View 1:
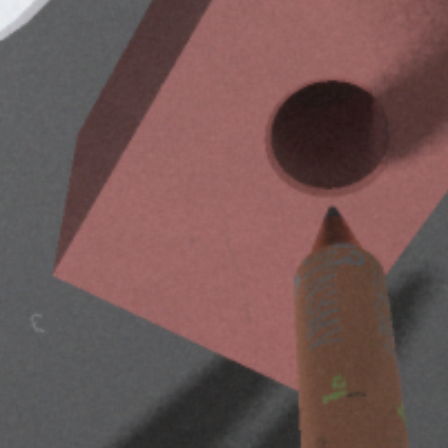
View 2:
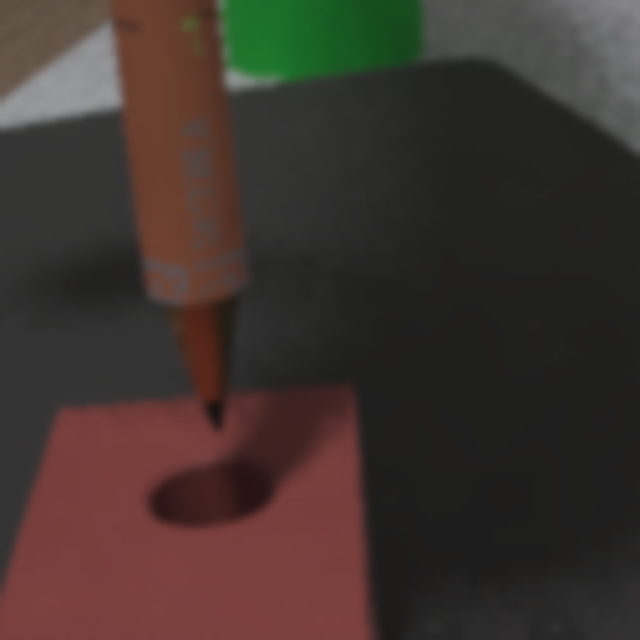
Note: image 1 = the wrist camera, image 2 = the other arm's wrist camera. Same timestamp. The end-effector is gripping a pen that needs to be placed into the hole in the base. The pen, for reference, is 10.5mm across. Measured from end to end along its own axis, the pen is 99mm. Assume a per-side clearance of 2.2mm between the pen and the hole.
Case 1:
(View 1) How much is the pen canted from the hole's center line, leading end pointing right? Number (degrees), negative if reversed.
0
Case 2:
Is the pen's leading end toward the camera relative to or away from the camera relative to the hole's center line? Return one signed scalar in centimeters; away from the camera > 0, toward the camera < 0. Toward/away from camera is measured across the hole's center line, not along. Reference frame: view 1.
0.5
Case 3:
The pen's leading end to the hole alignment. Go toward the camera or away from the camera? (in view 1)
Toward
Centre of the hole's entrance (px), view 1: [330, 138]
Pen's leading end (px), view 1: [332, 209]
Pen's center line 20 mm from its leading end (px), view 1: [340, 298]
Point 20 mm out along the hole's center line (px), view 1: [338, 219]
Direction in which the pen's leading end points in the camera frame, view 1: [0.00, -0.62, 0.79]
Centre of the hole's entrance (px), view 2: [211, 488]
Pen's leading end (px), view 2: [218, 429]
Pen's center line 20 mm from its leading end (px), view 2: [194, 256]
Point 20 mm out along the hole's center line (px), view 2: [187, 328]
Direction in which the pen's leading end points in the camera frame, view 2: [0.04, 0.87, 0.49]
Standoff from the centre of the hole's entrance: 1.0 cm
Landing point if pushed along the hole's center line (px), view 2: [229, 505]
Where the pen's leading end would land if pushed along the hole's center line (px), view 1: [328, 171]
